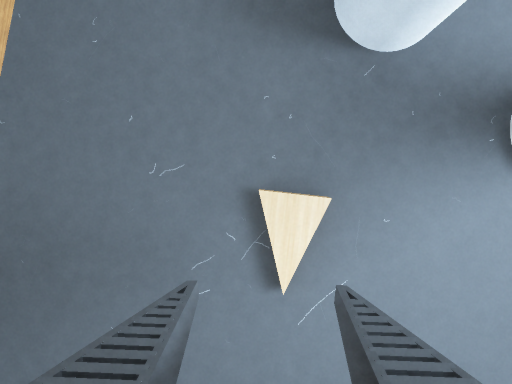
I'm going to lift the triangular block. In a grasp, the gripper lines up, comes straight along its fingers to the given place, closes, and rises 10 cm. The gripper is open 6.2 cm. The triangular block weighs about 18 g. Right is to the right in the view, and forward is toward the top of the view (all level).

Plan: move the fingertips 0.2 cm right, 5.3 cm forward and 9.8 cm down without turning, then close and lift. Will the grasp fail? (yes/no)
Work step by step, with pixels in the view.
Open fingertips: (227, 172) and (311, 173)
Their height above the table: 1.2 cm
Way in: clear.
Between the pads: nothing. They close 0.7 cm to the side of it.
Answer: yes

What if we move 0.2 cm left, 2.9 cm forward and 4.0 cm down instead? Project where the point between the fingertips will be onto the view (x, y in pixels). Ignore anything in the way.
(263, 216)

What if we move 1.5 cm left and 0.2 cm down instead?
(233, 289)

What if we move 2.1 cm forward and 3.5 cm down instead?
(266, 231)

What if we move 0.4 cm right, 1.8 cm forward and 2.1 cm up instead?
(275, 267)

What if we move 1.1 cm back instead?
(266, 316)

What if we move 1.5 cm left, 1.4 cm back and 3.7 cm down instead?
(240, 291)

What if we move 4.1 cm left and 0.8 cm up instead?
(171, 297)
